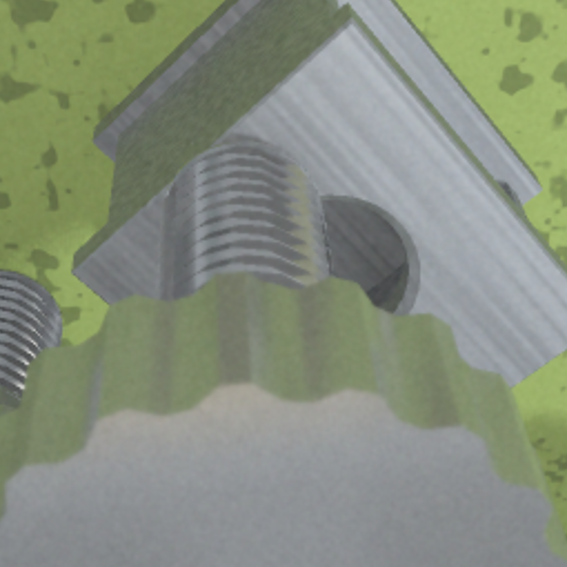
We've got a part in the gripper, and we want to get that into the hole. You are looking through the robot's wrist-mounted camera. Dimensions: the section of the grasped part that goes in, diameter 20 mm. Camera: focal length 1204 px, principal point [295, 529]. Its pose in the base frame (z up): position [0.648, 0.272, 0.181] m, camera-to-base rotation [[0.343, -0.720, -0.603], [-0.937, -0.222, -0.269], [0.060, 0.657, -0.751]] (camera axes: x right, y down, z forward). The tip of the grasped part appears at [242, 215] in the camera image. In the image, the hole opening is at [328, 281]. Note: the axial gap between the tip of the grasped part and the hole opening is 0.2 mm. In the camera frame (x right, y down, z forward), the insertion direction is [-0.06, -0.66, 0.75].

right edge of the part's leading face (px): [316, 206]

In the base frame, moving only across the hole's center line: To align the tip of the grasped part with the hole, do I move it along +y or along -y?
-y

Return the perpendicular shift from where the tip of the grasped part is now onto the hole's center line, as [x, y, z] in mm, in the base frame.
[-5.3, -13.3, 0.0]
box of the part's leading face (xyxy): [168, 143, 316, 280]

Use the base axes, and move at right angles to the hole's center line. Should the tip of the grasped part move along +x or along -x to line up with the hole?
-x
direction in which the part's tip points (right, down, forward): [-0.06, -0.66, 0.75]

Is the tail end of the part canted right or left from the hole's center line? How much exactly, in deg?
0°

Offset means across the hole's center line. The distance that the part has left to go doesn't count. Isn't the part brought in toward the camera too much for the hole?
Yes

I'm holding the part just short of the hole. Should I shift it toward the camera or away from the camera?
I should shift it away from the camera.

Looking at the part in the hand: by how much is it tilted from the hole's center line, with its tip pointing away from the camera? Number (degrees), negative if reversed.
0

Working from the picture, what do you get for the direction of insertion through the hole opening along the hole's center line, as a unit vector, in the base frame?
[0.00, 0.00, -1.00]
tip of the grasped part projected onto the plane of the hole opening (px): [242, 214]
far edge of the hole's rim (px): [334, 351]
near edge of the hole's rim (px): [321, 205]
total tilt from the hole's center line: 0°
